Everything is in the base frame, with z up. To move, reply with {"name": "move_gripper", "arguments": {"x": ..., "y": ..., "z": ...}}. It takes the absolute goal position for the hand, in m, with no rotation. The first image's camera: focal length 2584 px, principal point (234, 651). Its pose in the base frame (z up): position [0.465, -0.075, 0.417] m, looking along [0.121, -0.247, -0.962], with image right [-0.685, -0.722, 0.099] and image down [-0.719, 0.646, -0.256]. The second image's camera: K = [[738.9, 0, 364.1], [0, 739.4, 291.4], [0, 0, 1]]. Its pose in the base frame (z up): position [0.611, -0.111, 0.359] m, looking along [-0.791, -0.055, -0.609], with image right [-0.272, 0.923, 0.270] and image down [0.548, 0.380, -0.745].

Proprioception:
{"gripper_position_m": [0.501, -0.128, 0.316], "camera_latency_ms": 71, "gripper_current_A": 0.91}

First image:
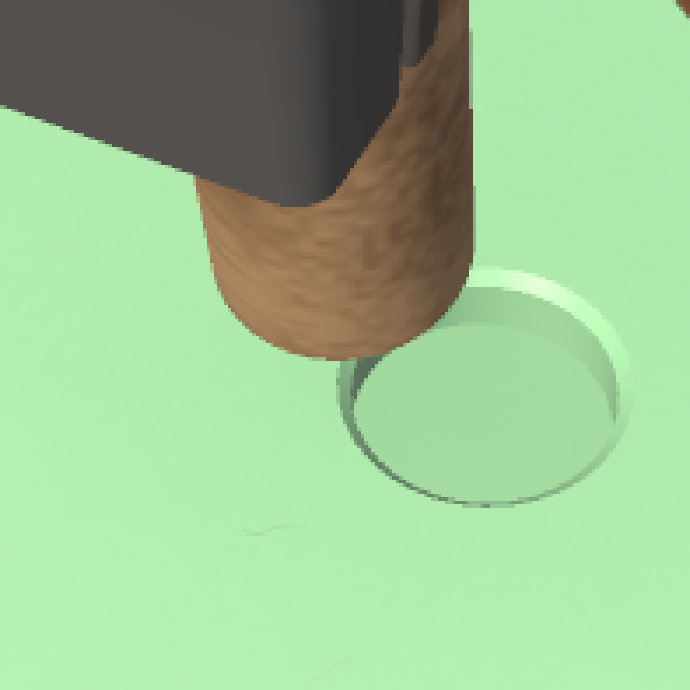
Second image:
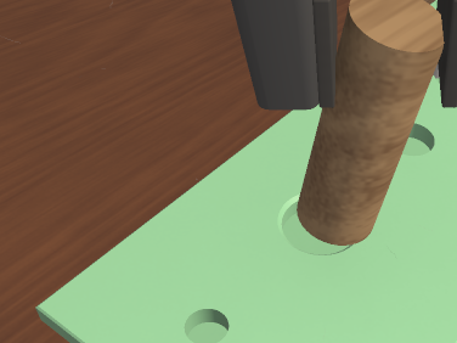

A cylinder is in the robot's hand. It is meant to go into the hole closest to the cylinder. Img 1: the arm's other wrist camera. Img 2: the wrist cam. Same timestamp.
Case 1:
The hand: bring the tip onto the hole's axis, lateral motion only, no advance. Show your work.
Now at [0.501, -0.128, 0.316]
Move by [-0.007, -0.005, 0.002]
x: 0.501 - 0.007 = 0.494
y: -0.128 - 0.005 = -0.133
z: 0.316 + 0.002 = 0.318
=> {"name": "move_gripper", "arguments": {"x": 0.494, "y": -0.133, "z": 0.318}}
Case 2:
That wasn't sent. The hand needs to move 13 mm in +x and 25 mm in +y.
{"name": "move_gripper", "arguments": {"x": 0.514, "y": -0.103, "z": 0.316}}
